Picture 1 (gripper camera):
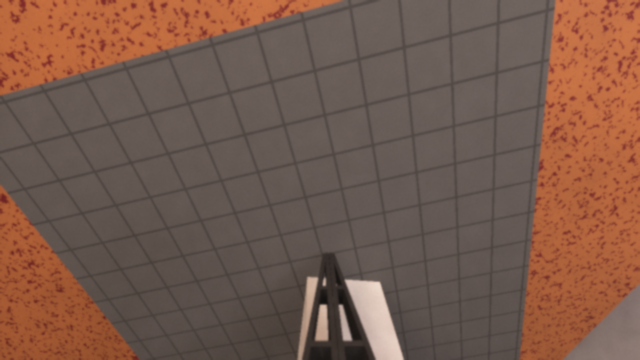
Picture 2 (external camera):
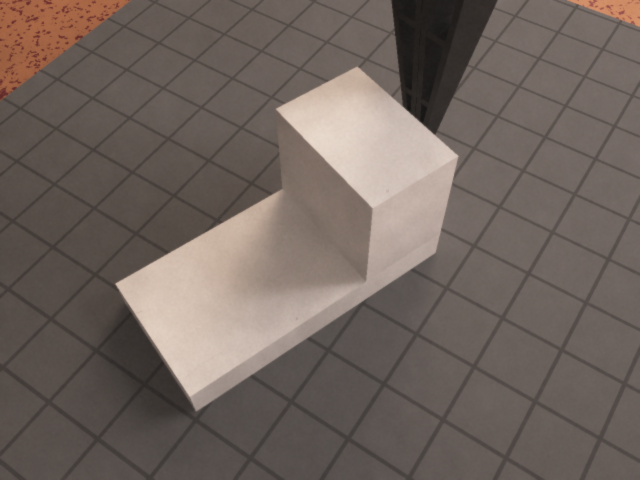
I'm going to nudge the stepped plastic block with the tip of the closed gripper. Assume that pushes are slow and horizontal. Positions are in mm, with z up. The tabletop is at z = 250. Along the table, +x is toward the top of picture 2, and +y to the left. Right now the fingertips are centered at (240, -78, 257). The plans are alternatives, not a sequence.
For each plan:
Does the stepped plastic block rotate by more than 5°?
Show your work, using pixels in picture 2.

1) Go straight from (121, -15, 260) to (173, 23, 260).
Center of mass: (322, 220)
Path: (234, 448) to (130, 292)
Looking along the push, its line passes 64 mm left of the center of mass.
Pushing on the left turns it clockwise.
Answer: Yes.

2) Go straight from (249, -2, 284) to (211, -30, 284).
Center of mass: (322, 220)
Path: (216, 78) to (289, 156)
Looking along the push, its line passes 1 mm left of the center of mass.
That leaves almost no lever to turn it.
Answer: No.

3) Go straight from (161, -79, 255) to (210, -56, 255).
Center of mass: (322, 220)
Path: (439, 330) to (363, 211)
Looking along the push, its line passes 20 mm right of the center of mass.
Pushing on the right turns it counterclockwise.
Answer: Yes.

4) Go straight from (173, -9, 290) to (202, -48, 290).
Center of mass: (322, 220)
Path: (215, 240) to (345, 165)
Looking along the push, its line passes 1 mm left of the center of mass.
That leaves almost no lever to turn it.
Answer: No.

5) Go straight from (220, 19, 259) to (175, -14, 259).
Center of mass: (322, 220)
Path: (161, 182) to (242, 287)
Looking along the push, its line passes 34 mm right of the center of mass.
Pushing on the right turns it counterclockwise.
Answer: Yes.

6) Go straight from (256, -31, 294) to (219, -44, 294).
Center of mass: (322, 220)
Path: (294, 42) to (333, 118)
Looking along the push, its line passes 12 mm left of the center of mass.
Pushing on the left turns it clockwise.
Answer: Yes.
